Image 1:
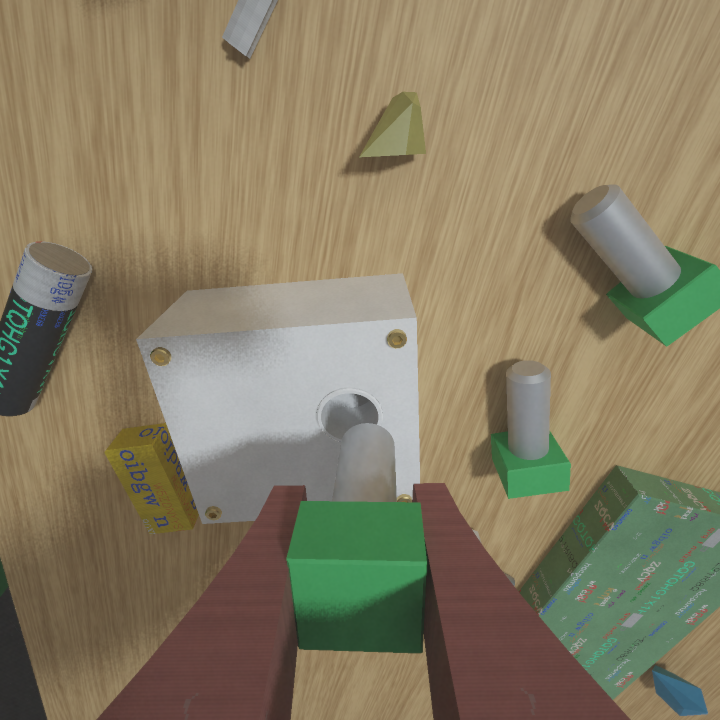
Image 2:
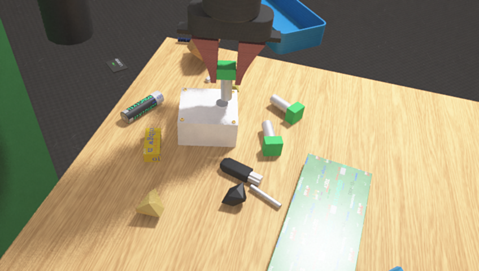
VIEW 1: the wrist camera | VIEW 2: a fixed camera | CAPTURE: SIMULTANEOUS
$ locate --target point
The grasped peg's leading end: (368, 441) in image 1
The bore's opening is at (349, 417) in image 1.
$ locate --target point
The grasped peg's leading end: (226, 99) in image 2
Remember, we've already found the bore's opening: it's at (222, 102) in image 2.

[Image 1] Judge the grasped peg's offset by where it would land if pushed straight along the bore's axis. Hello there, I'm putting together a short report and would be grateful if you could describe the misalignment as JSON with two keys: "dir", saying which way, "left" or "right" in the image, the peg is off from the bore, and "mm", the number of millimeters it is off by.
{"dir": "right", "mm": 5.3}
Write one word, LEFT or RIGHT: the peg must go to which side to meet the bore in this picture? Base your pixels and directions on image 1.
LEFT
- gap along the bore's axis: 8.5 mm
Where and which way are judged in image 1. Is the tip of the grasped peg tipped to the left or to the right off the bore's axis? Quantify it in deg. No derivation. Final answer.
right, 3.2°
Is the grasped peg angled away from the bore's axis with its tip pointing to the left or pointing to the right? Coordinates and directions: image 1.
right
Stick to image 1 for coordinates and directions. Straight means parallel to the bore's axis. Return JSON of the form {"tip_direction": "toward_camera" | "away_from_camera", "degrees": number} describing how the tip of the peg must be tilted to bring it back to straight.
{"tip_direction": "toward_camera", "degrees": 4.2}
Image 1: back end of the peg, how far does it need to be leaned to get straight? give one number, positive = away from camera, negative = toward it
+4.2°
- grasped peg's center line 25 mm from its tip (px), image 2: (226, 83)
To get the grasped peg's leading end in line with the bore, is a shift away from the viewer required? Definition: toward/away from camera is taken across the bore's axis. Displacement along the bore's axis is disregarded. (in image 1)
no
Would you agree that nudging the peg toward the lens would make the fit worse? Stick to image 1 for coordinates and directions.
No
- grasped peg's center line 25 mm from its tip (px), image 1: (364, 504)
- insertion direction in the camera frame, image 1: [0.00, -0.47, 0.88]
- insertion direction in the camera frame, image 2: [-0.08, 0.71, 0.70]
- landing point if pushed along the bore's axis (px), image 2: (225, 104)
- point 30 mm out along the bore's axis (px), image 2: (223, 84)
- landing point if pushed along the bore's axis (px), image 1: (367, 423)
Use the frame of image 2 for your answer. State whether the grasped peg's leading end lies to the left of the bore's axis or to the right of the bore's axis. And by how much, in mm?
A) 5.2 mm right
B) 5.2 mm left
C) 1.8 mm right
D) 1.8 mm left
A
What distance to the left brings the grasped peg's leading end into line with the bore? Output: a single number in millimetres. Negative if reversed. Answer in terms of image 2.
+5.2
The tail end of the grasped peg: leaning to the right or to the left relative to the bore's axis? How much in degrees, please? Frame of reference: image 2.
left, 3.1°
